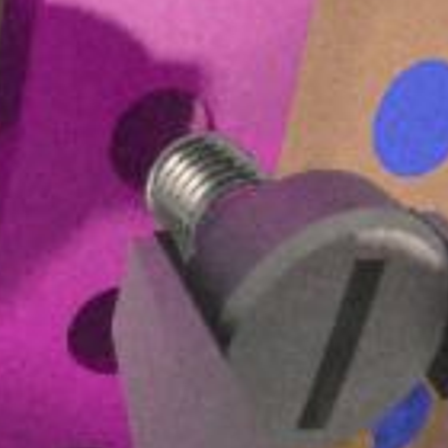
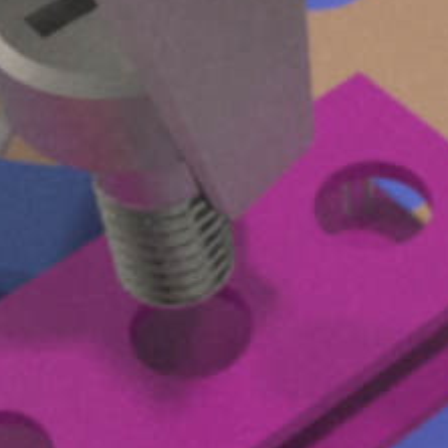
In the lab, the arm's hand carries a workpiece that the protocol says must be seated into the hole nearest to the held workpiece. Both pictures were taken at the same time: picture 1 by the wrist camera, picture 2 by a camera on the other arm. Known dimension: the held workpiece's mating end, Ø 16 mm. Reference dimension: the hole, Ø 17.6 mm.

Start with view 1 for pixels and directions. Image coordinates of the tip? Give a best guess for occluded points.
[196, 181]
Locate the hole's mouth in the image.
[163, 142]
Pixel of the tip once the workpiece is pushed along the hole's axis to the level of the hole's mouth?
[163, 144]
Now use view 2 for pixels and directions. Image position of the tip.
[176, 264]
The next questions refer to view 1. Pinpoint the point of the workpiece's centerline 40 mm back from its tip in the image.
[323, 328]
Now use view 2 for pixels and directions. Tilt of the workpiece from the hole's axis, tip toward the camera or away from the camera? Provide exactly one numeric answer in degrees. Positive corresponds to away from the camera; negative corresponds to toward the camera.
0
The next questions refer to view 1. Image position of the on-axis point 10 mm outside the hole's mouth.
[186, 167]
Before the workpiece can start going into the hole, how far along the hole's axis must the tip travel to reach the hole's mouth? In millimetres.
14.1 mm
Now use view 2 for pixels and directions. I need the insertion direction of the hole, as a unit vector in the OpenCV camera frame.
[0.06, 0.50, 0.86]
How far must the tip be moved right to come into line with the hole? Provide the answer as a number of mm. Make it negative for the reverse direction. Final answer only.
0.3
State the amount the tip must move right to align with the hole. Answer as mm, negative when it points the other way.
0.3
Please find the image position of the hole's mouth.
[191, 327]
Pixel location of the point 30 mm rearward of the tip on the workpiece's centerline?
[139, 87]
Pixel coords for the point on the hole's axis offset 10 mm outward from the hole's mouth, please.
[182, 282]
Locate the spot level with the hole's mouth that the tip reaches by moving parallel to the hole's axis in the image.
[189, 329]
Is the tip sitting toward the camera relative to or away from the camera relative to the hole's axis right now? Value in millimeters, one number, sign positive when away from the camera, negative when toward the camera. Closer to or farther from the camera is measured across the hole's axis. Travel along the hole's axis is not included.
-0.3
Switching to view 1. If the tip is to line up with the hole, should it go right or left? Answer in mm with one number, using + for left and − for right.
0.1
